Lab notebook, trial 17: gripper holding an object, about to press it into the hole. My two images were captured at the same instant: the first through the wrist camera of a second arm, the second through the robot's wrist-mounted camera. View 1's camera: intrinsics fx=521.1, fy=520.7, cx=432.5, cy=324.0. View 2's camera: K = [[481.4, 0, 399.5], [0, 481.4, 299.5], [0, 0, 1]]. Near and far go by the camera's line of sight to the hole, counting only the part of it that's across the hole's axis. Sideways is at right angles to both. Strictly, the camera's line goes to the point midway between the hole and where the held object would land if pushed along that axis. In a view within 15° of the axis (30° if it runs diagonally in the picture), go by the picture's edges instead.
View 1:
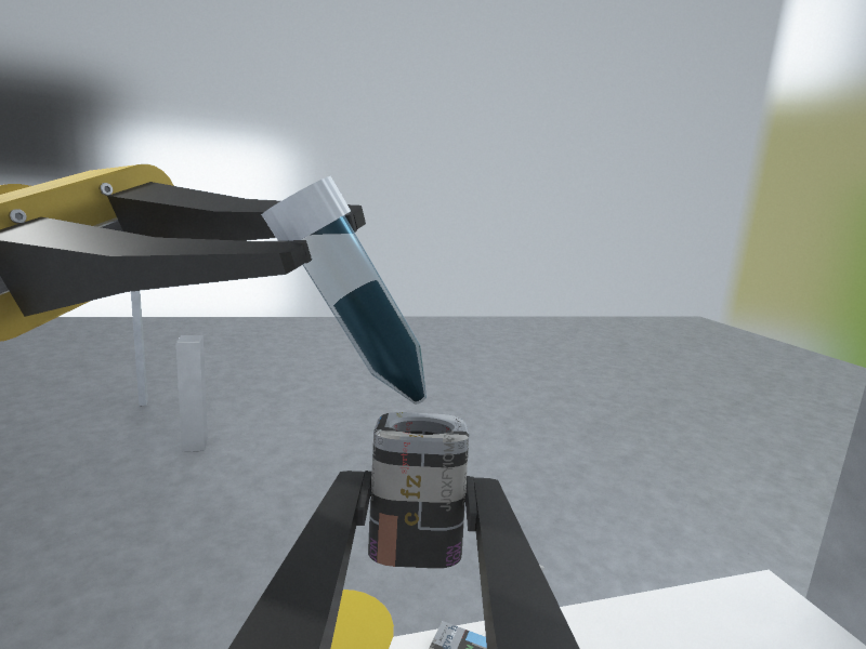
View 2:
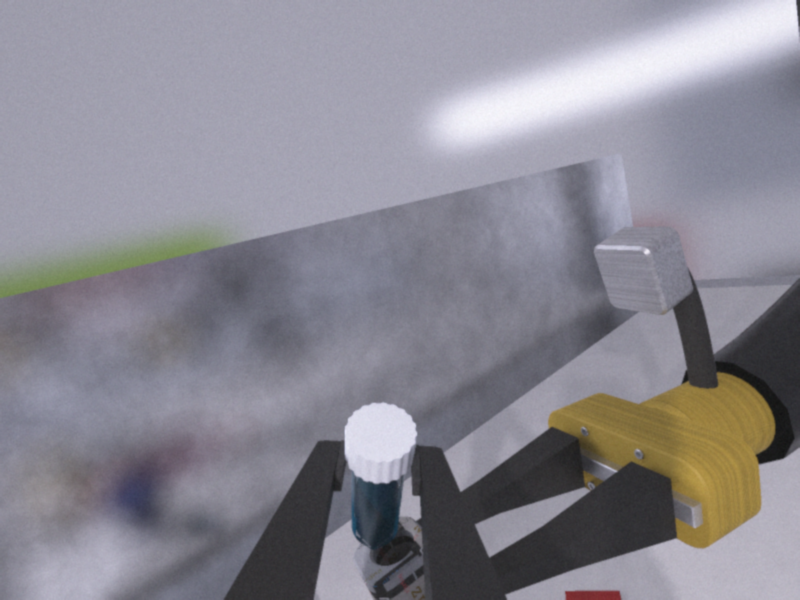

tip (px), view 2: (373, 544)
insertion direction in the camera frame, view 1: [-0.06, 1.00, 0.07]
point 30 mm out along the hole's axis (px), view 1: (427, 328)

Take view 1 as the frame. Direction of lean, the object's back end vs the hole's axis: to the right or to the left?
left

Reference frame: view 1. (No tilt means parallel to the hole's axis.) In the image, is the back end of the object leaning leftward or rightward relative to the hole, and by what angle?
Leftward, 32°
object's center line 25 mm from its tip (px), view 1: (380, 334)
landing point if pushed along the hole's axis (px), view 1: (419, 419)
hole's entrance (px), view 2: (392, 545)
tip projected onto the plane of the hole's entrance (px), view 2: (379, 556)

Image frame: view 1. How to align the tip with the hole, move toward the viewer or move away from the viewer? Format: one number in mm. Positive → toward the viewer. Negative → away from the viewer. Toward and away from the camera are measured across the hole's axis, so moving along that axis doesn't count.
6.5

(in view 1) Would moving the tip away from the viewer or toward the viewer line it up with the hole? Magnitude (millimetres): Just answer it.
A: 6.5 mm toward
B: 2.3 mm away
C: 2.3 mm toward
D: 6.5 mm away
A
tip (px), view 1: (420, 400)
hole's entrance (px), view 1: (421, 425)
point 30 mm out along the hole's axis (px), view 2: (362, 486)
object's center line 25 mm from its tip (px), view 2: (375, 511)
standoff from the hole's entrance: 6.4 mm

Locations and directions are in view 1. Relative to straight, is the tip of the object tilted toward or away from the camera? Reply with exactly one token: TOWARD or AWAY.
AWAY

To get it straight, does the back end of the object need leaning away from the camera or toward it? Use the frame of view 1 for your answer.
Away from the camera

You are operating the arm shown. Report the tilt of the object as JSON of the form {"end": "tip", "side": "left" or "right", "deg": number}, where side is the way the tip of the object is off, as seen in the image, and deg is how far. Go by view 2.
{"end": "tip", "side": "left", "deg": 14}

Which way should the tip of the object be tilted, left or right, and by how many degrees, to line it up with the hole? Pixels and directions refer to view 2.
Right, 14 degrees
